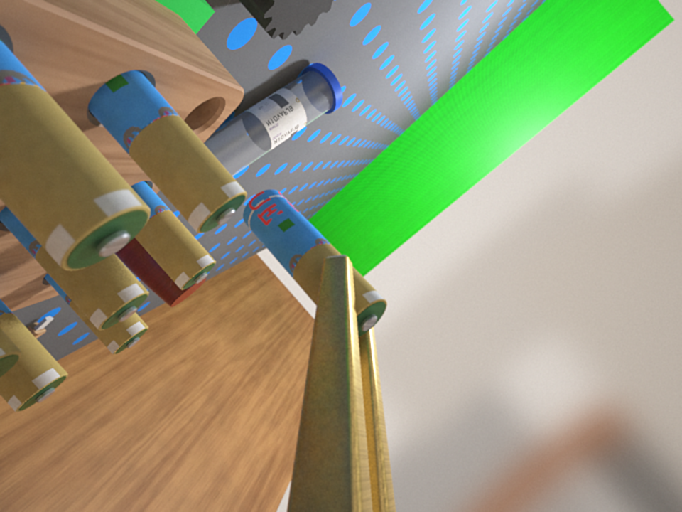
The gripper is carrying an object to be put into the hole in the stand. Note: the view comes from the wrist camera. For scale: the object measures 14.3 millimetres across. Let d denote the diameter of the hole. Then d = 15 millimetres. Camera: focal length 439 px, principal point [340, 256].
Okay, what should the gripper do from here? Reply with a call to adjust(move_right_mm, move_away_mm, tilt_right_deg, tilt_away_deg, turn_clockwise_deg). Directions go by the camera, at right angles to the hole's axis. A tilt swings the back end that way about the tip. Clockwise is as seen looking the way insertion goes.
adjust(4.6, 0.4, -2, 31, 0)
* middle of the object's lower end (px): [262, 208]
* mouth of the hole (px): [203, 117]
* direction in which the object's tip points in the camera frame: [-0.61, -0.62, 0.49]
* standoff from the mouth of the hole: 33 mm
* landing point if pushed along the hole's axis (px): [191, 126]
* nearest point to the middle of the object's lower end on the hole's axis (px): [274, 198]
